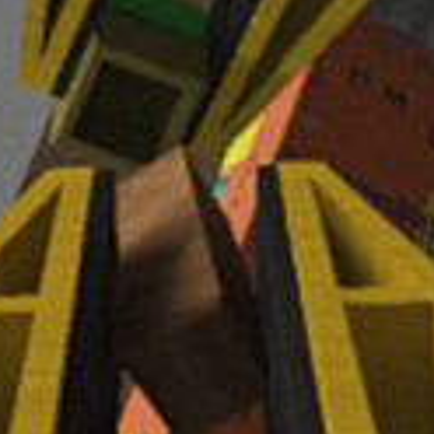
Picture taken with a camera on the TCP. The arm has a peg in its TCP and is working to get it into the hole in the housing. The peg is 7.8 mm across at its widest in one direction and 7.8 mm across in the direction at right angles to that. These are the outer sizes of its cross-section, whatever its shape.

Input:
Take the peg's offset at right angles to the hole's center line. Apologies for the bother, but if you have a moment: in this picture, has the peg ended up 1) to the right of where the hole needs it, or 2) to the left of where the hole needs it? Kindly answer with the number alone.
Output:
1

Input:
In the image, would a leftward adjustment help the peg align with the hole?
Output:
Yes

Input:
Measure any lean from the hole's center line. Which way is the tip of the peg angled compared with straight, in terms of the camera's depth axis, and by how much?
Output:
Away from the camera, 8°

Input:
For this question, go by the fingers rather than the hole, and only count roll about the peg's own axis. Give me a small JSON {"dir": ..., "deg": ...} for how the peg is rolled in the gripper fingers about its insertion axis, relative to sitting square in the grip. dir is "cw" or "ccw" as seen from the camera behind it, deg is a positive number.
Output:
{"dir": "ccw", "deg": 31}

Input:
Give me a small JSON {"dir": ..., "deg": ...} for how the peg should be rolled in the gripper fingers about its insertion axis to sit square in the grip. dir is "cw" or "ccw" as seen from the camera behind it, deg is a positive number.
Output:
{"dir": "cw", "deg": 31}

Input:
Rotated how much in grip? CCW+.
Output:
+31°

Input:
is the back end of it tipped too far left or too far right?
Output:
right

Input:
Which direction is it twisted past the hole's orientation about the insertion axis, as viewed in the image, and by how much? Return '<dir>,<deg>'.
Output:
clockwise,35

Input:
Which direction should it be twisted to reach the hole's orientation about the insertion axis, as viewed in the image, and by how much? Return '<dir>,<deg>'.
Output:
counterclockwise,35
